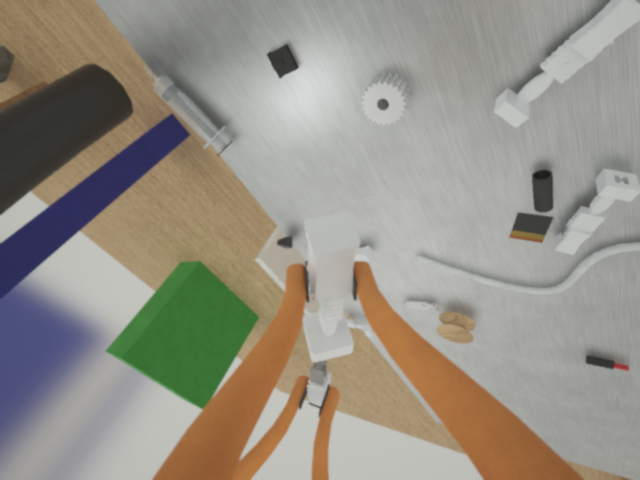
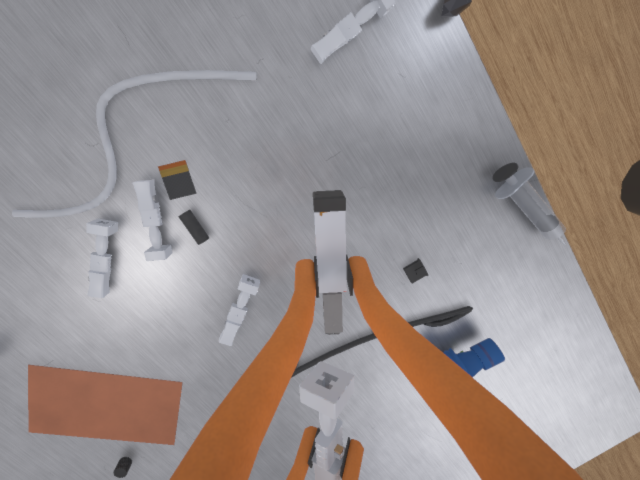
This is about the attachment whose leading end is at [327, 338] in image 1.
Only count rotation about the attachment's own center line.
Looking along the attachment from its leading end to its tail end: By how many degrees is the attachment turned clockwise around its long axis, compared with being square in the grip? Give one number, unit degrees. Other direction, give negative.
12
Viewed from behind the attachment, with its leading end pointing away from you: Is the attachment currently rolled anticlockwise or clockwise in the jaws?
anticlockwise
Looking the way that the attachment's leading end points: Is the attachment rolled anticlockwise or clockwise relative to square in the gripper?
anticlockwise
